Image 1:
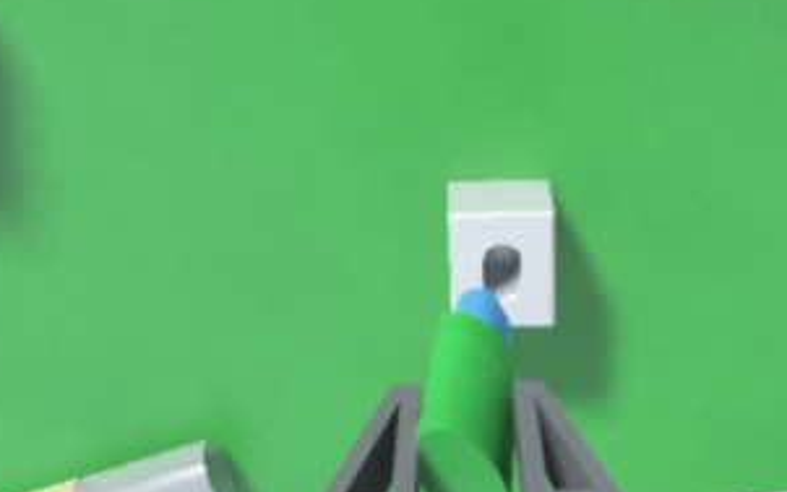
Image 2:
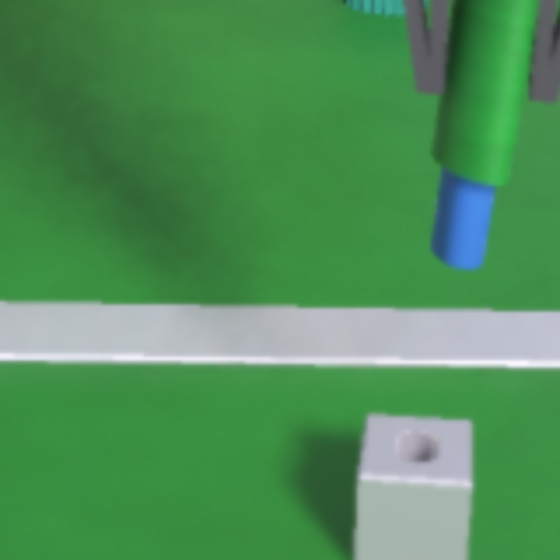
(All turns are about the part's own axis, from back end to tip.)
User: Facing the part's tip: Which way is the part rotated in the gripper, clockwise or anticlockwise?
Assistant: Clockwise

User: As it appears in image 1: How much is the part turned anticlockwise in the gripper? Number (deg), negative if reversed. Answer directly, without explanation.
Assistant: 28.4

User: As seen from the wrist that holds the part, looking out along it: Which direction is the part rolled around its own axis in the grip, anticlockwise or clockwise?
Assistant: Anticlockwise
